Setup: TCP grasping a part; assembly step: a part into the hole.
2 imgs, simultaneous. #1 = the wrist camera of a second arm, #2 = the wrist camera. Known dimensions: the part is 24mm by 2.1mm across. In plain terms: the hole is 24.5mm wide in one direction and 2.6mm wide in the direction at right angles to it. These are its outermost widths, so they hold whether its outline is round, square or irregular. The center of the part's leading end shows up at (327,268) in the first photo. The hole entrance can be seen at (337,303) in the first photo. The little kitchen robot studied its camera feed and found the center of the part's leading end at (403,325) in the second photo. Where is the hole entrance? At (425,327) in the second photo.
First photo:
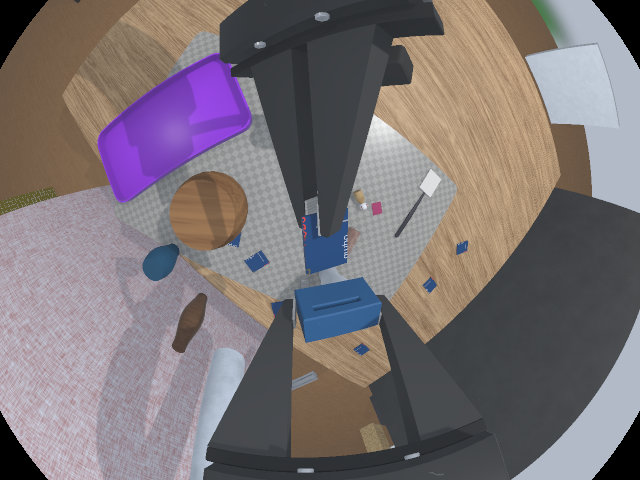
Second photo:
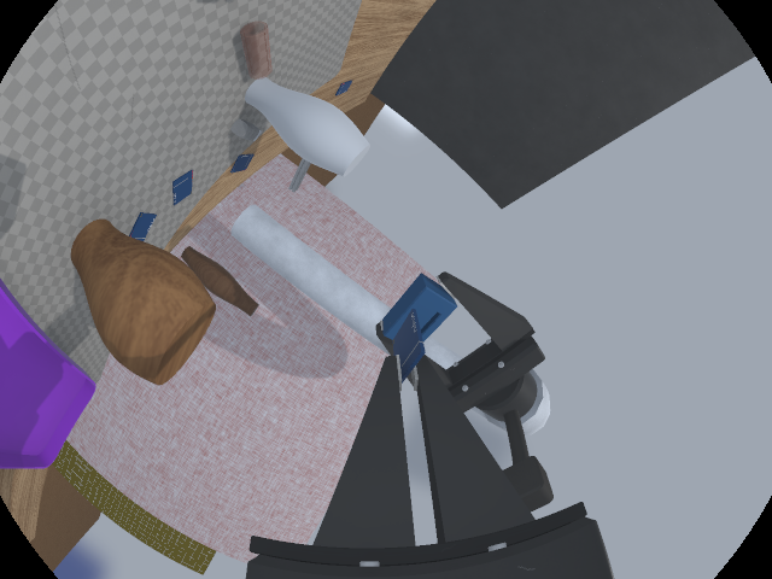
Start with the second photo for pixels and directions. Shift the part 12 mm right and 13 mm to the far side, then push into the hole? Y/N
No. Turn the part 11° clockwise, as seen from its rear end. Then make that move, and push it straight in.

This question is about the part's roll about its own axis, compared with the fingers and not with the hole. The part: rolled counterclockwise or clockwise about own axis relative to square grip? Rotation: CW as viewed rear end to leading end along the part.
Clockwise
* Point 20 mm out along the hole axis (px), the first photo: (338,270)
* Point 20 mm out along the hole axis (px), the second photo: (431,350)
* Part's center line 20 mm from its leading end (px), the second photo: (407,351)
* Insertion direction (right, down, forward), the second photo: [-0.05, -0.50, 0.86]
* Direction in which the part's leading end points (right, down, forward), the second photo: [-0.04, -0.52, 0.85]
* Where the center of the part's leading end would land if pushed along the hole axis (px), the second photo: (402,314)
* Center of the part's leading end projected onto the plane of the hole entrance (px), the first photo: (327,282)

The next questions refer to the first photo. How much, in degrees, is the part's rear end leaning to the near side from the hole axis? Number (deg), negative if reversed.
1

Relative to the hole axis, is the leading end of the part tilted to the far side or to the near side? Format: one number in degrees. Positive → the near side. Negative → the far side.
-1
